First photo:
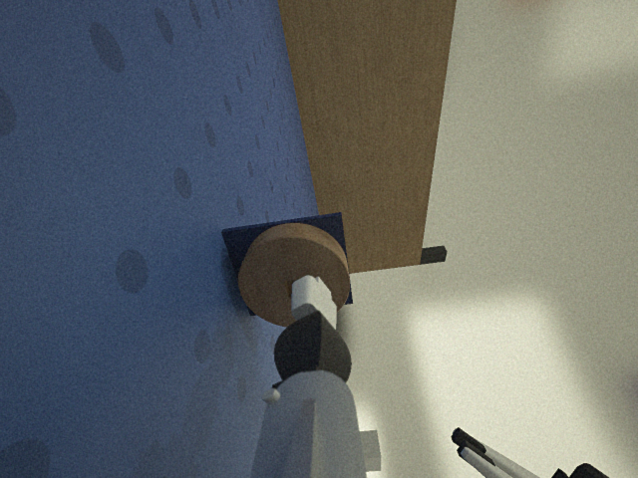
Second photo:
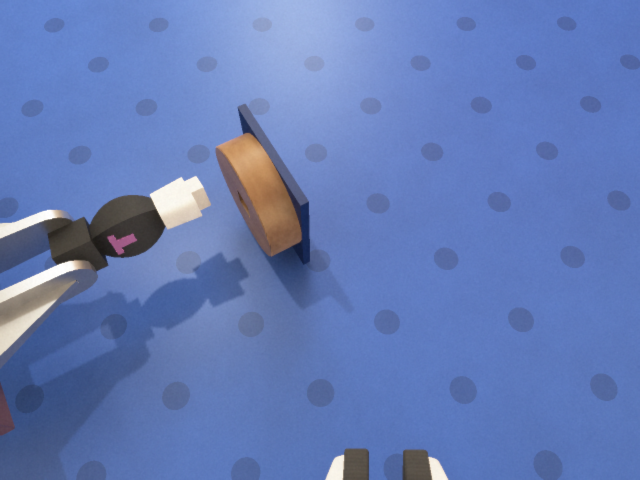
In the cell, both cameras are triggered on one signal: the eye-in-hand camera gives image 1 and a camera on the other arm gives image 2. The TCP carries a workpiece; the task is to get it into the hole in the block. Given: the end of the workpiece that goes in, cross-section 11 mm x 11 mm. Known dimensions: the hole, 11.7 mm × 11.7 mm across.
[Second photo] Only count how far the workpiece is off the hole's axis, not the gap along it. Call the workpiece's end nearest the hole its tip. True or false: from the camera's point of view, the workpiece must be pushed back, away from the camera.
True
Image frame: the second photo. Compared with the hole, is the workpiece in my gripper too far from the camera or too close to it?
It's too close to the camera.
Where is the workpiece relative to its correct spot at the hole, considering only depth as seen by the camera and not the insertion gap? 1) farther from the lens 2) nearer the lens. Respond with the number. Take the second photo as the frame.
2
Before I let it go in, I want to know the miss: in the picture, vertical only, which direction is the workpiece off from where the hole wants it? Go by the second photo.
Up
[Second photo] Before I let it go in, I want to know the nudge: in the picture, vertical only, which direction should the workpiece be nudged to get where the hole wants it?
Down
